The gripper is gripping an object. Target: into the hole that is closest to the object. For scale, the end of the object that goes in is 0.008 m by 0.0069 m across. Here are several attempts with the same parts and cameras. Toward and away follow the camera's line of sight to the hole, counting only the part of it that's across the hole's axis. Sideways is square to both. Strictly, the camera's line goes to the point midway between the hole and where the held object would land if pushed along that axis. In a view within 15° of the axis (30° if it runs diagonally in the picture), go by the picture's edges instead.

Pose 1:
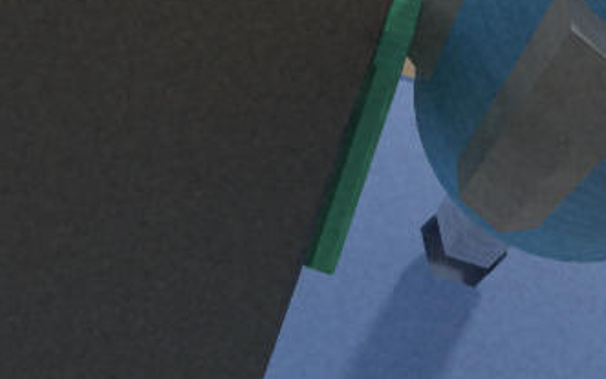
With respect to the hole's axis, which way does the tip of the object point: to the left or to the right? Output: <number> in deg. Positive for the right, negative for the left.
0.0

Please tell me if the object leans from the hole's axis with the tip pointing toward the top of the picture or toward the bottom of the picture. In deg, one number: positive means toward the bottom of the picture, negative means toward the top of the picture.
0.0

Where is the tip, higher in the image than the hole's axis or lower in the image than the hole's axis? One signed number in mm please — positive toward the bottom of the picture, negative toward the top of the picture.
0
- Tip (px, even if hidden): (476, 225)
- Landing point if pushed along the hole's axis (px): (464, 241)

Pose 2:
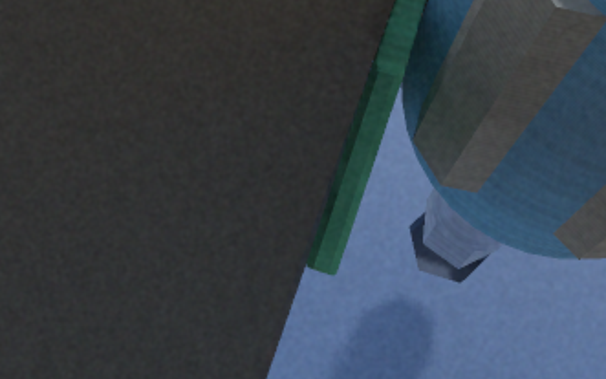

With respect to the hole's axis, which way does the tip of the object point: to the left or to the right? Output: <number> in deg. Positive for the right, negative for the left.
-0.7

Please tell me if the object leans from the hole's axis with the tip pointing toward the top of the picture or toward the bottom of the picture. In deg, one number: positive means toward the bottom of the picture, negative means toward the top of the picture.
0.3

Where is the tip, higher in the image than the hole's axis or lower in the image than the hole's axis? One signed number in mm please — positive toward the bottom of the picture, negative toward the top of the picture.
2
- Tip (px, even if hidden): (461, 225)
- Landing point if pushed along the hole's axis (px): (439, 255)

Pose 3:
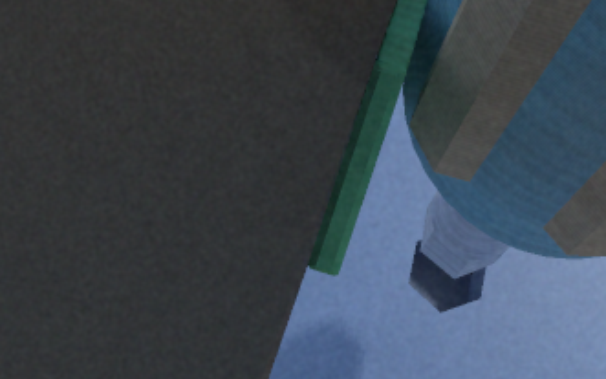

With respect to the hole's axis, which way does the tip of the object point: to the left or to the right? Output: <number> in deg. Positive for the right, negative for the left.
1.7

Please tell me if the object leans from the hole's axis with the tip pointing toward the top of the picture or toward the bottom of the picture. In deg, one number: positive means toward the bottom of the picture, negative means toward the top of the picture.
-1.8

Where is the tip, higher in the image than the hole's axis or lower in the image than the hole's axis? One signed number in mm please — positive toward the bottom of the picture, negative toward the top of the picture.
2
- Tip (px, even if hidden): (460, 236)
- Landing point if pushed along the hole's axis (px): (421, 285)

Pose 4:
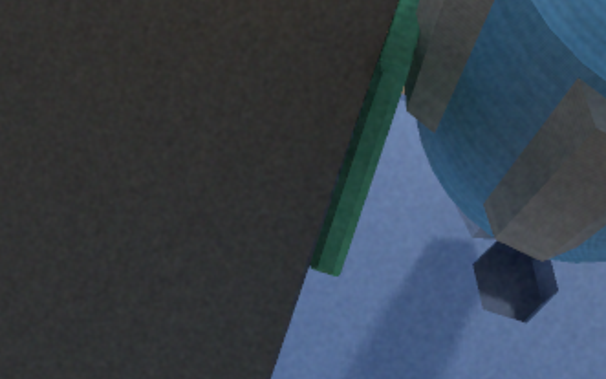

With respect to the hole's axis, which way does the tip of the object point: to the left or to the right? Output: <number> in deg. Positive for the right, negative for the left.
1.5

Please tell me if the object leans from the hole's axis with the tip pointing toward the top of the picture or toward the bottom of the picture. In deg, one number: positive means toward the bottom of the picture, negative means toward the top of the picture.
-2.1

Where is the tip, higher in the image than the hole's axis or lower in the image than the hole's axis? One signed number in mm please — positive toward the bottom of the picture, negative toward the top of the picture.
-5
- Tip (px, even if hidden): (494, 201)
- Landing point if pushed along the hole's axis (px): (478, 221)

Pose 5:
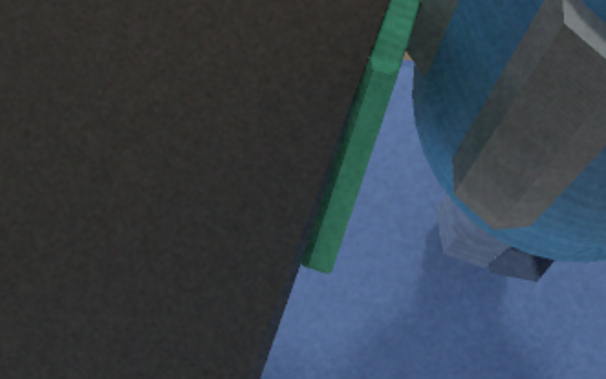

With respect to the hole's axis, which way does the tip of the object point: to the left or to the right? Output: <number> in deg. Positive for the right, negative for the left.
-8.0

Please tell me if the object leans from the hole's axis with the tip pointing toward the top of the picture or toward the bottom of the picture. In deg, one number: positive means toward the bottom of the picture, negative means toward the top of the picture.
7.1

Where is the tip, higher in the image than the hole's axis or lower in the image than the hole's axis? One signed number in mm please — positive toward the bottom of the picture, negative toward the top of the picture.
-1
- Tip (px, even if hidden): (475, 225)
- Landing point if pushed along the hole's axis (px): (475, 227)

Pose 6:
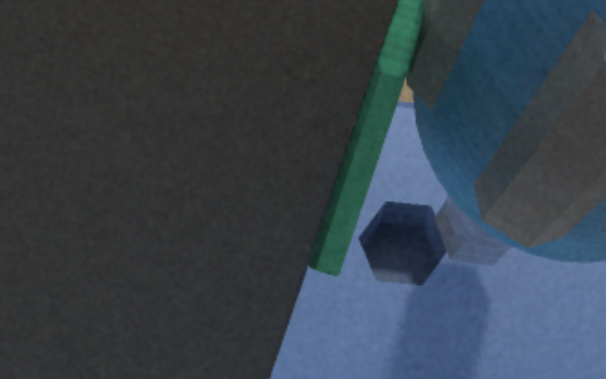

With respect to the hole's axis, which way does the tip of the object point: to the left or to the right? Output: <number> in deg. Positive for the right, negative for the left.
-1.6

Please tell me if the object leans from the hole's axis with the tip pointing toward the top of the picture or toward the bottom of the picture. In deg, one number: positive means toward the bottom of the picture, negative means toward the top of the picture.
-2.1

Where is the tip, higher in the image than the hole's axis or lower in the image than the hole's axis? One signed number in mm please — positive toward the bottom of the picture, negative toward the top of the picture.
0
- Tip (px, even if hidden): (476, 225)
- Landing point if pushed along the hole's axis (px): (465, 246)

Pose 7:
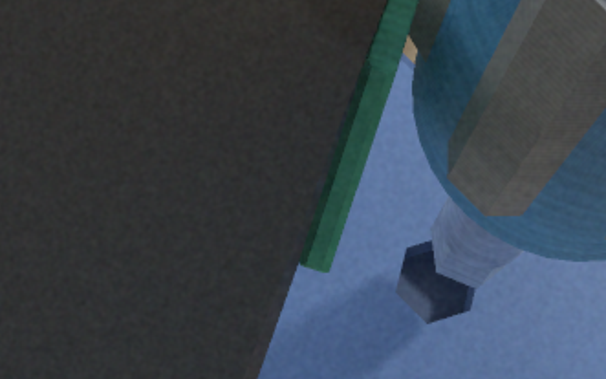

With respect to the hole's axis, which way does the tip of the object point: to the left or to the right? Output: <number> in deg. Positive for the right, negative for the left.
-2.3

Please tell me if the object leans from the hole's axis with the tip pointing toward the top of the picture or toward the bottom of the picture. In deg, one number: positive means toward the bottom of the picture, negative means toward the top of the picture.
4.2

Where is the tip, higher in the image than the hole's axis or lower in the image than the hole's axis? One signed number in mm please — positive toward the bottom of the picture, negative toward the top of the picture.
-1
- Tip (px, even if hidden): (469, 246)
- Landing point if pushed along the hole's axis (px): (453, 267)

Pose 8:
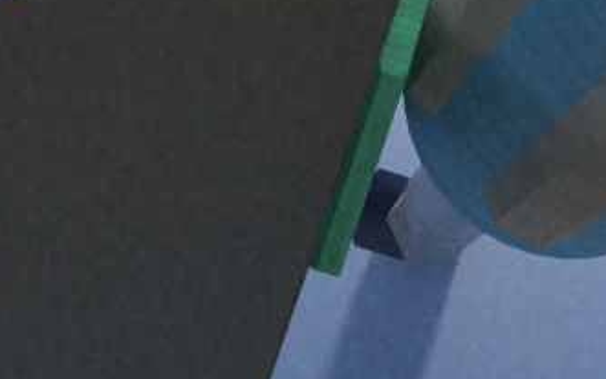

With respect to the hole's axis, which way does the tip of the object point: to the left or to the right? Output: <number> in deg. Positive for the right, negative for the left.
-5.0

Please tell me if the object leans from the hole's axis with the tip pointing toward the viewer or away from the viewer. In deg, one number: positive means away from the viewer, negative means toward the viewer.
6.1
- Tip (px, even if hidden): (428, 222)
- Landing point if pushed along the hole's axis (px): (427, 224)
